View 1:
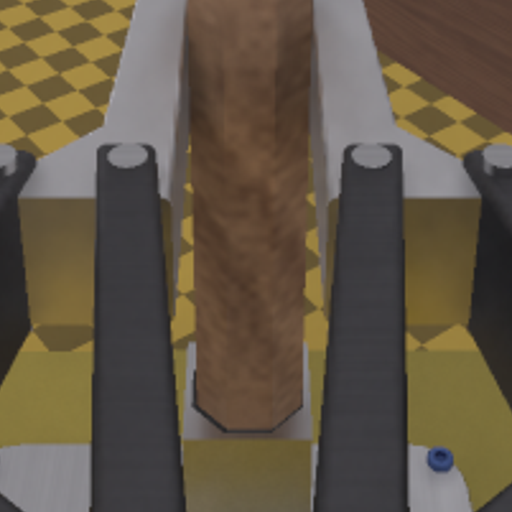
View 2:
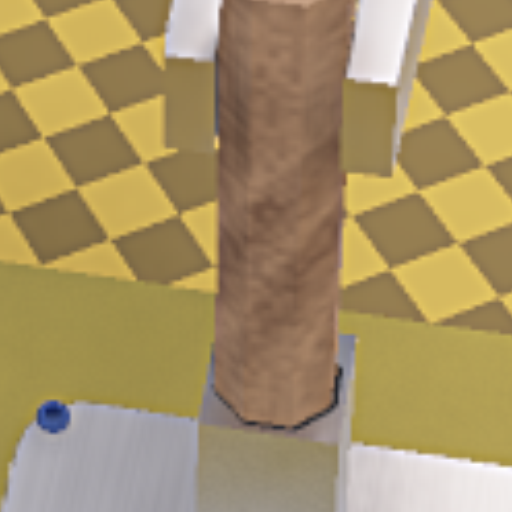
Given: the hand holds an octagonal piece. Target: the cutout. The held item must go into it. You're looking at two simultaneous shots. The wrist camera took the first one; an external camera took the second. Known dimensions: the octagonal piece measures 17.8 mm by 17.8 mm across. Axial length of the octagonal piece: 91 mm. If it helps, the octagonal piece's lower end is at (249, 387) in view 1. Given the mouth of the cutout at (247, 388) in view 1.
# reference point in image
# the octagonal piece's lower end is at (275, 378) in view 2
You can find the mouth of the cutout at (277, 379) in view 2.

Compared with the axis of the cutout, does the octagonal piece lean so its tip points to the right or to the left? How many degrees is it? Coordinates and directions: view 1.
0°

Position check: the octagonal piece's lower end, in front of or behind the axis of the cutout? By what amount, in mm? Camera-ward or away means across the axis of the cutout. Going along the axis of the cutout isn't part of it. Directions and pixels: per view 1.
0.0 mm

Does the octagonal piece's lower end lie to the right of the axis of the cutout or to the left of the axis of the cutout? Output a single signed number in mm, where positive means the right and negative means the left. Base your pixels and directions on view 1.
0.3

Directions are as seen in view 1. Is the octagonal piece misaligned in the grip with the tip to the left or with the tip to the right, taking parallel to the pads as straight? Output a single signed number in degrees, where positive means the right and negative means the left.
0
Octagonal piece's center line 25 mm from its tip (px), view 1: (249, 275)
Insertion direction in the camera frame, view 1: [0.00, 0.90, 0.44]
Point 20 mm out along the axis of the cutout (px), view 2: (280, 294)
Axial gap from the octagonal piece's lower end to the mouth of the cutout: 0.2 mm
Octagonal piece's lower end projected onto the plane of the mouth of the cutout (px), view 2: (275, 378)
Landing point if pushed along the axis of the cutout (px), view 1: (249, 388)
